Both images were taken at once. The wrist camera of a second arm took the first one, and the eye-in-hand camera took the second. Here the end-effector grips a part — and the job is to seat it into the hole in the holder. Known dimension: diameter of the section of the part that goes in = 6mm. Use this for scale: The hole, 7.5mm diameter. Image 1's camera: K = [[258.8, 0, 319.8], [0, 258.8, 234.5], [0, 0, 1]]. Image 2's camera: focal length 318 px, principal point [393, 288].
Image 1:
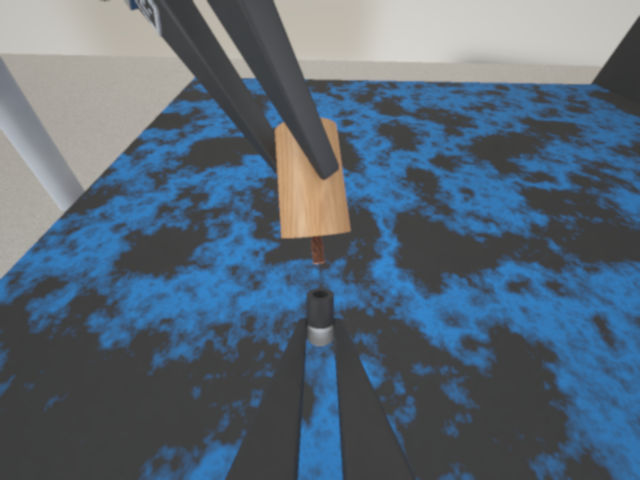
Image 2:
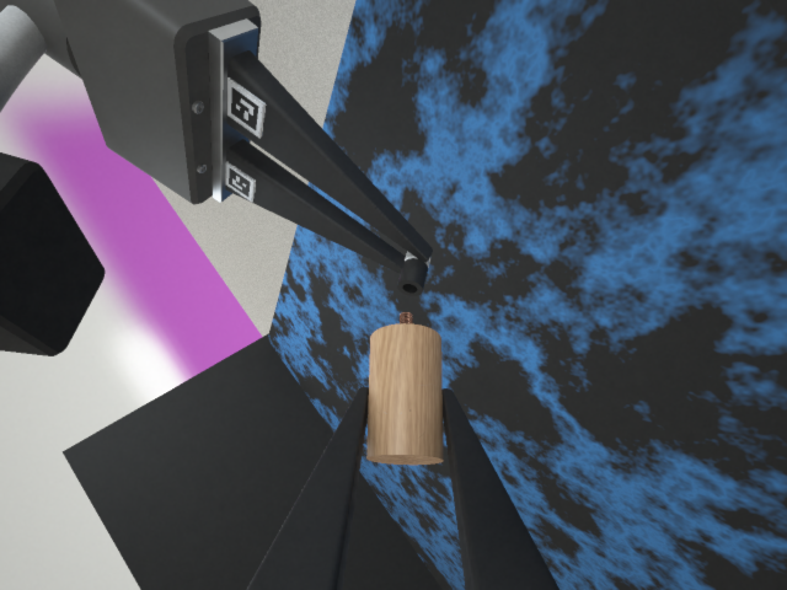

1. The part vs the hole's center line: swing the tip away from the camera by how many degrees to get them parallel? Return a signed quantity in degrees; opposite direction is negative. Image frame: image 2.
-1.3
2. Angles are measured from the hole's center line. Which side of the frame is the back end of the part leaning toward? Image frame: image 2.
Right
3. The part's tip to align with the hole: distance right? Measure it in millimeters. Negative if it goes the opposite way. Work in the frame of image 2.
-1.5
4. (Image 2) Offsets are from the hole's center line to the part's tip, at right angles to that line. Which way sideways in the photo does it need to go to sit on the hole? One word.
left
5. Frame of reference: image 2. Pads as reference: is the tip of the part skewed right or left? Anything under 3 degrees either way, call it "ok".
ok
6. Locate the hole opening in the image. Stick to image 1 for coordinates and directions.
[320, 294]
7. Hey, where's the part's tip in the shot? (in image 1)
[318, 262]
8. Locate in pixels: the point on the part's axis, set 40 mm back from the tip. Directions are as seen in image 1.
[310, 175]
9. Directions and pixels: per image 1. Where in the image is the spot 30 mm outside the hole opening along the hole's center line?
[320, 232]
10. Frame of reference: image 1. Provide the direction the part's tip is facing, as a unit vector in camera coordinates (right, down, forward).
[0.10, 0.99, 0.05]
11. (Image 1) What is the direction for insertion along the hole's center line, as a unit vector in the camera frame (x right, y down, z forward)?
[0.00, 0.97, 0.24]
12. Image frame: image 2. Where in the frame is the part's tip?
[406, 314]
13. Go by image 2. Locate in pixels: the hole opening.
[409, 288]
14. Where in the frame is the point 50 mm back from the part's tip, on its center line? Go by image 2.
[405, 428]
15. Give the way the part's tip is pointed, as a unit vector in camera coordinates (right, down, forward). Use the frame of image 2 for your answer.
[0.03, -0.82, 0.57]
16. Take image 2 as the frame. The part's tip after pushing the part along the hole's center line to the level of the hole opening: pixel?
[412, 289]
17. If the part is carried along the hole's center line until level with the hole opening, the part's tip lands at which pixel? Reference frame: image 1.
[319, 292]
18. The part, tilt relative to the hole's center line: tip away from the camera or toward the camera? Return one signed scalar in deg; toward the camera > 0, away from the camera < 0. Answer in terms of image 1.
+11.1
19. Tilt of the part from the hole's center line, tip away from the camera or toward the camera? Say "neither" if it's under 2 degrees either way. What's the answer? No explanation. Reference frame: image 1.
Toward
